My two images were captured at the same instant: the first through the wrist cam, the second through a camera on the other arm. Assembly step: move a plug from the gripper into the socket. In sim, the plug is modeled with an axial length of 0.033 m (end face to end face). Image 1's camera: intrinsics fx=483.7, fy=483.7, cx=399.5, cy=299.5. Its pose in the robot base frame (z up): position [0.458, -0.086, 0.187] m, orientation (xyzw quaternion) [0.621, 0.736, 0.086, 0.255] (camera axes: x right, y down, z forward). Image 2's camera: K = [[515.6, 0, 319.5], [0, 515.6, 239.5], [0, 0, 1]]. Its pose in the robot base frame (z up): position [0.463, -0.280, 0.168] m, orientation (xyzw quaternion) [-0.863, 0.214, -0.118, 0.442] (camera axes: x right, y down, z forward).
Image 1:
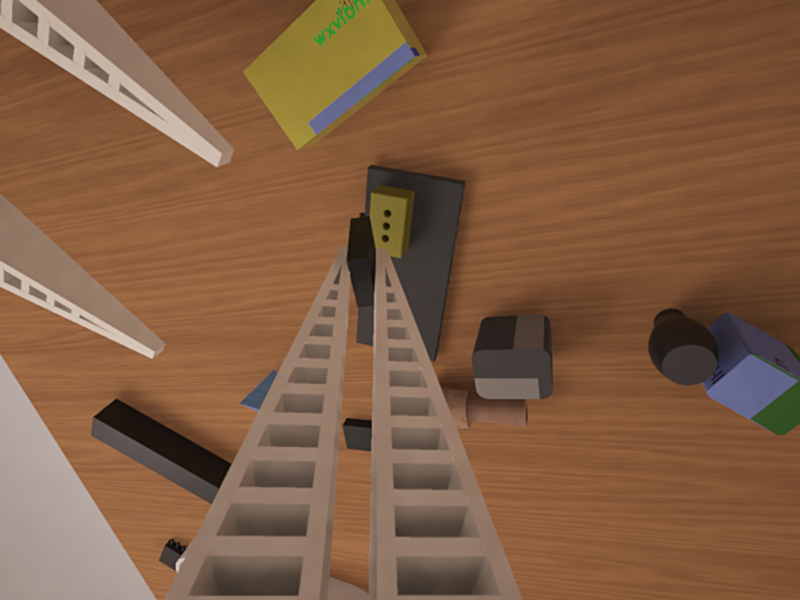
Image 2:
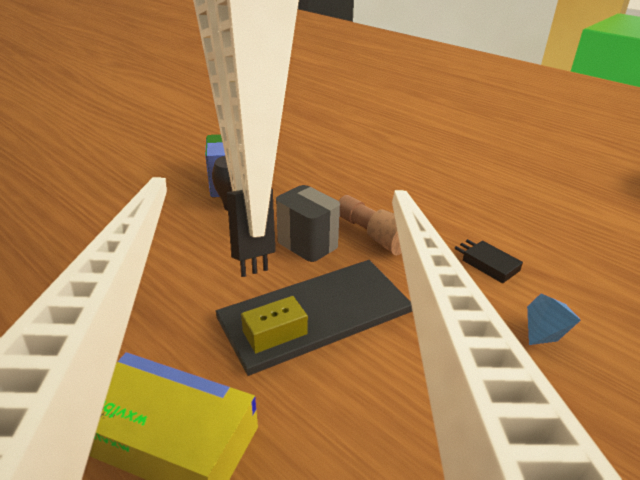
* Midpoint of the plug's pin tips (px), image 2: (254, 273)

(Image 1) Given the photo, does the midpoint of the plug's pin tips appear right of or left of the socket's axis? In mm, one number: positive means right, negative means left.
+0.4
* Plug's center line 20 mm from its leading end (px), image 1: (363, 260)
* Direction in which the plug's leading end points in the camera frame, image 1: [-0.04, -0.60, 0.80]
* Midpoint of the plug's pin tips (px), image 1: (365, 228)
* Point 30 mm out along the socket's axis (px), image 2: (271, 257)
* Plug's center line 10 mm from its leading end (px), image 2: (253, 248)
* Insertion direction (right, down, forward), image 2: [-0.02, 0.81, 0.58]
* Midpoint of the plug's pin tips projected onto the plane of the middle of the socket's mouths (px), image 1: (387, 207)
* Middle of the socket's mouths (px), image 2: (274, 313)

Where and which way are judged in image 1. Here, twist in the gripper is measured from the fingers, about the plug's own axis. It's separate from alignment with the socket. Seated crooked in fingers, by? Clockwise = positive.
-12°

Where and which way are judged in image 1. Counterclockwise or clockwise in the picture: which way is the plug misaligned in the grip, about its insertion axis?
counterclockwise

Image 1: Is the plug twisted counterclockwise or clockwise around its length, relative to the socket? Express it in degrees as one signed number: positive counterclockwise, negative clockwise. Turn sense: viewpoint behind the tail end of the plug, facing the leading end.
+12
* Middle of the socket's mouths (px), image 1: (386, 226)
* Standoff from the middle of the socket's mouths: 25.1 mm
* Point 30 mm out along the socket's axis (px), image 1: (359, 254)

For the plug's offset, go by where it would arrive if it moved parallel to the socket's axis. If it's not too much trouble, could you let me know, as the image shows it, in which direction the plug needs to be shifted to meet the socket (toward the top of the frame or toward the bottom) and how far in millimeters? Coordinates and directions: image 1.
Toward the bottom of the frame, 7.4 mm

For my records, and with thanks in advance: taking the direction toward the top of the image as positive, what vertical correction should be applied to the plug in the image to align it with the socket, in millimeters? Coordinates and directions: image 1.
-7.4 mm

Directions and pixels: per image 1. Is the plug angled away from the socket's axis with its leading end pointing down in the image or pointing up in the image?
Up

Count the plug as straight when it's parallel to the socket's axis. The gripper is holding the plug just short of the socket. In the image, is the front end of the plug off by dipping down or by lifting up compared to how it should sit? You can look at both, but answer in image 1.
up
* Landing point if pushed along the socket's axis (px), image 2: (258, 320)

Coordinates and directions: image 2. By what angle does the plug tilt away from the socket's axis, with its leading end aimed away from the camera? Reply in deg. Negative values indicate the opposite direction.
-20
